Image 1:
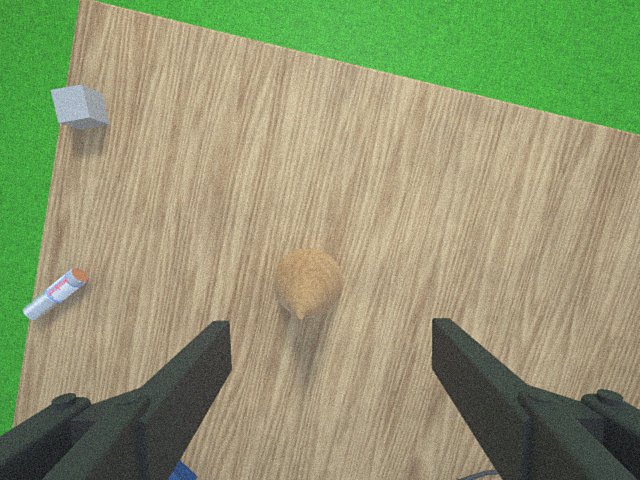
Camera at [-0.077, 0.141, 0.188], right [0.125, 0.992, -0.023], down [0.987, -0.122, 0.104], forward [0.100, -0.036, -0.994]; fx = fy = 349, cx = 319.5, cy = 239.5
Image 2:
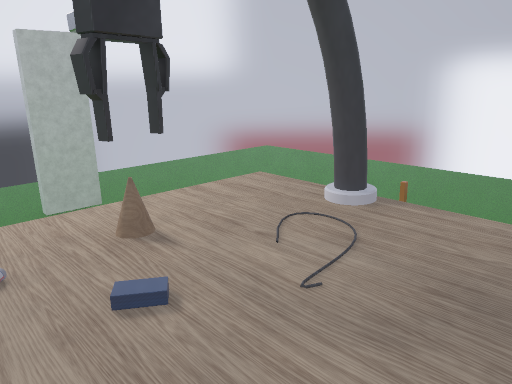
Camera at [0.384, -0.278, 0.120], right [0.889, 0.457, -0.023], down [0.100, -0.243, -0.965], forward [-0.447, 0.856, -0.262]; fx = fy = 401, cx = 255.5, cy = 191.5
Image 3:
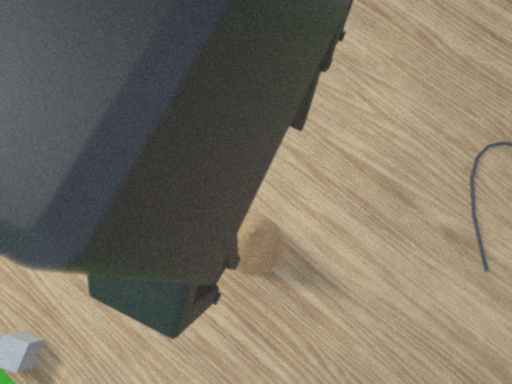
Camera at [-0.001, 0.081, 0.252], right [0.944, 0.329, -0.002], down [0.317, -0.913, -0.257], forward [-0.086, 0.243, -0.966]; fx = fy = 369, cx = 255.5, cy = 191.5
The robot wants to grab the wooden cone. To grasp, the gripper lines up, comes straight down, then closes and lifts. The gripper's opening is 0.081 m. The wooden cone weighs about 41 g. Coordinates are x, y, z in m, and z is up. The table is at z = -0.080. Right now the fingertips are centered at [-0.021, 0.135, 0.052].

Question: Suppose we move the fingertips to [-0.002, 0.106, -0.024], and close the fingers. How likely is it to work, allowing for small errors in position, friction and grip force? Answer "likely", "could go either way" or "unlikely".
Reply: unlikely

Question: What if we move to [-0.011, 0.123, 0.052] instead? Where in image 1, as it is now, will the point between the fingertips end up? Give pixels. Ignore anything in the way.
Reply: [304, 371]

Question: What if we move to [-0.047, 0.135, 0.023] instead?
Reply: [323, 267]

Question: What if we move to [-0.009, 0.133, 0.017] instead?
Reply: [327, 339]

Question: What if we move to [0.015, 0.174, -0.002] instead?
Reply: [406, 359]

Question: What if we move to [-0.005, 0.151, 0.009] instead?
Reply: [363, 337]

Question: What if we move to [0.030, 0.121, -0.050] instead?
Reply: [318, 357]

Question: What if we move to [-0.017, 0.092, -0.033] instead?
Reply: [264, 304]

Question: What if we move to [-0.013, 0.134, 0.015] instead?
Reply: [330, 330]
